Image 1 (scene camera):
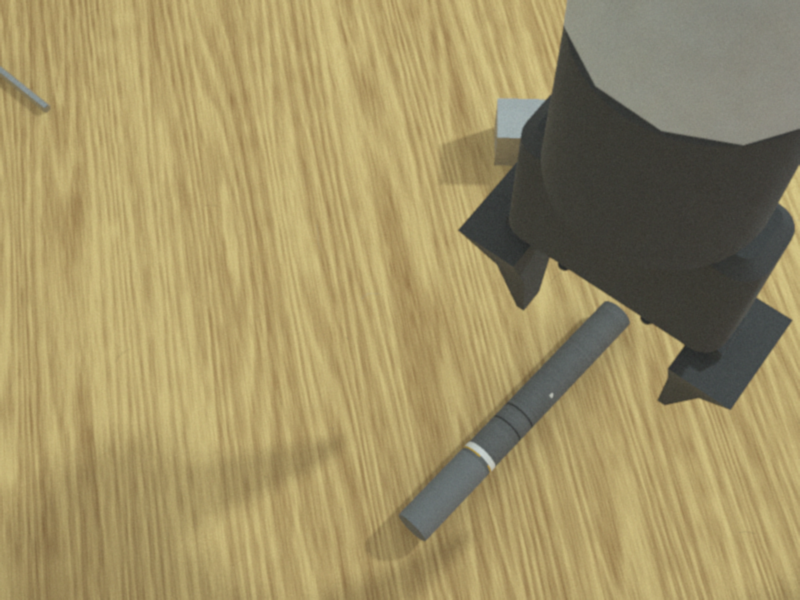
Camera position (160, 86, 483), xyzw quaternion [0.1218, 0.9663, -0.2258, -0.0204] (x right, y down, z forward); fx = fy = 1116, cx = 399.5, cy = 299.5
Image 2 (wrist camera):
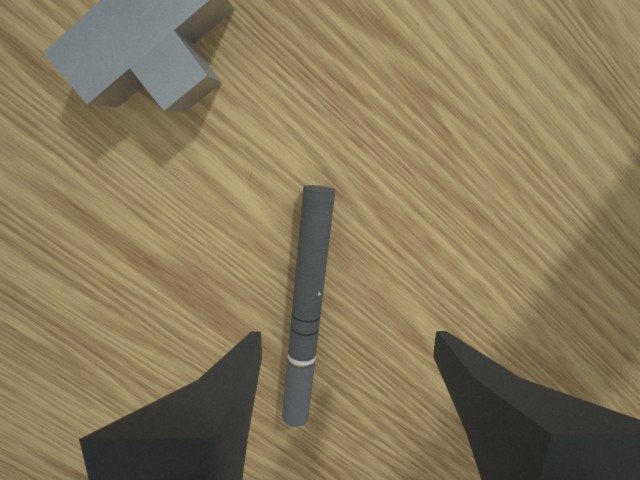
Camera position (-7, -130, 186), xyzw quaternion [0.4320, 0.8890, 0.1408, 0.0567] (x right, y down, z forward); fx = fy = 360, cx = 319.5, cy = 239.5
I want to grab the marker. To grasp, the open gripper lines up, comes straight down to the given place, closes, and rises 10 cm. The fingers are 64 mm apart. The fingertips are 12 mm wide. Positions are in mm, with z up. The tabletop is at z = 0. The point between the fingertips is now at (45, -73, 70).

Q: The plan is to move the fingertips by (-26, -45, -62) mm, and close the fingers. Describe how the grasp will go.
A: It's held firmly, and lifts cleanly.

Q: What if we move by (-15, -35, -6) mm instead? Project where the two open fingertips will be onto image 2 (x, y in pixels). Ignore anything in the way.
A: (207, 253) and (387, 253)

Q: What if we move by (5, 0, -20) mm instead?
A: (260, 325) and (411, 325)

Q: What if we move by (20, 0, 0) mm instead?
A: (230, 380) and (398, 379)

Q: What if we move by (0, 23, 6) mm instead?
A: (311, 387) and (485, 386)

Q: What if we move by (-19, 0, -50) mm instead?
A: (298, 257) and (428, 257)

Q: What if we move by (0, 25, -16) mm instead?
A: (314, 353) and (464, 353)

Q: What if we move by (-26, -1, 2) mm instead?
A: (301, 293) and (484, 292)
